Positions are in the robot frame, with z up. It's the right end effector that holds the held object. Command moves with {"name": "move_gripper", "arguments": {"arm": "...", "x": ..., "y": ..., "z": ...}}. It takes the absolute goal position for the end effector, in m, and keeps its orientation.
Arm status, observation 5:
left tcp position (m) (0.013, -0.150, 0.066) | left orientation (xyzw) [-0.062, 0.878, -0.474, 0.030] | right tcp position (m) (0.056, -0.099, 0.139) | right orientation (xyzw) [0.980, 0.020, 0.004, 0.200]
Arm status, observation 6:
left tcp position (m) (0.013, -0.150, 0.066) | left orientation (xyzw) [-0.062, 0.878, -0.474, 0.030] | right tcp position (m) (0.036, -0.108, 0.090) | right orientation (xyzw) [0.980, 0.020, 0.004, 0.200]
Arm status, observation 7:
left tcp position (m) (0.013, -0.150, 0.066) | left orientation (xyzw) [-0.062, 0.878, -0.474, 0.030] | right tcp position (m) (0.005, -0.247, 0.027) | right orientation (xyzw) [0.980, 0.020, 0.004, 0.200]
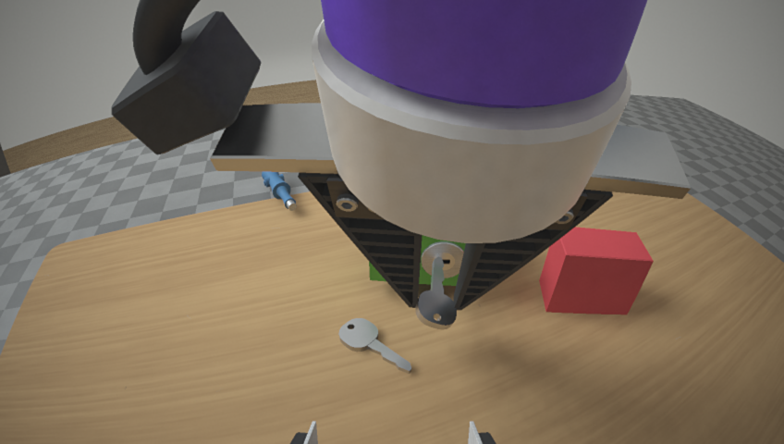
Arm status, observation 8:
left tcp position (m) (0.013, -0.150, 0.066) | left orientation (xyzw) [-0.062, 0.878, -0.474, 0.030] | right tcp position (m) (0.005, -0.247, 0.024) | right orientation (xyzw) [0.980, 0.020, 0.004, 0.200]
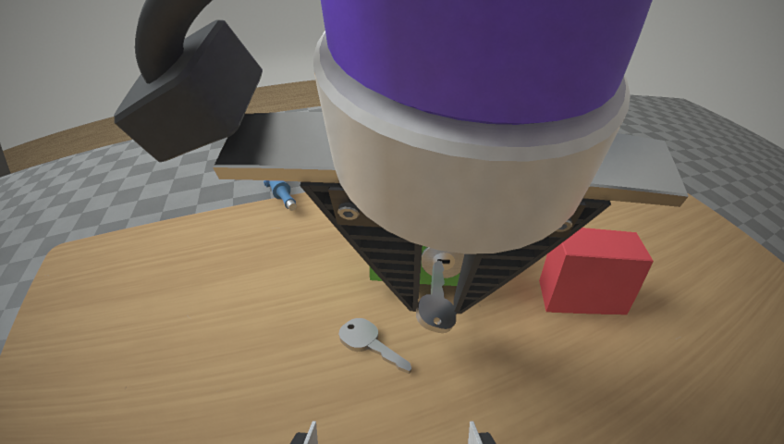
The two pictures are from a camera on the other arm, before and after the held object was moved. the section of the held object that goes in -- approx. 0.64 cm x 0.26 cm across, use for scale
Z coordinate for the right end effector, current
0.024

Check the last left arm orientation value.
[-0.062, 0.878, -0.474, 0.030]
